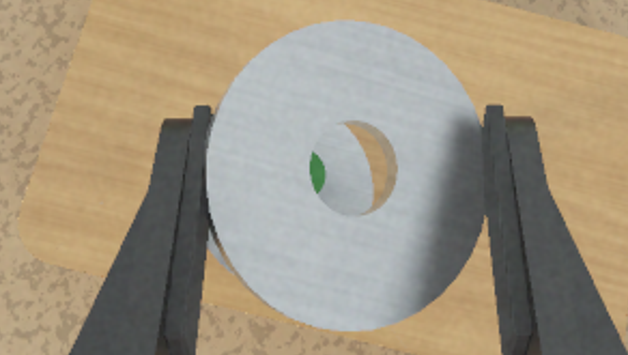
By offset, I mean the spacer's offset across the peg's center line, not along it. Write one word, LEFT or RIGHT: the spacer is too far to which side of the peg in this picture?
RIGHT
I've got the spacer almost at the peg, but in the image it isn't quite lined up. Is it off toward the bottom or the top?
bottom
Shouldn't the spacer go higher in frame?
Yes
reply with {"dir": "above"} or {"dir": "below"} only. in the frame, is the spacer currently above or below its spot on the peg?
{"dir": "below"}
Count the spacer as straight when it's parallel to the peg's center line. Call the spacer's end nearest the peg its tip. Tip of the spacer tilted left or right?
Left
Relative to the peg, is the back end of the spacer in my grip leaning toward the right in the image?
Yes
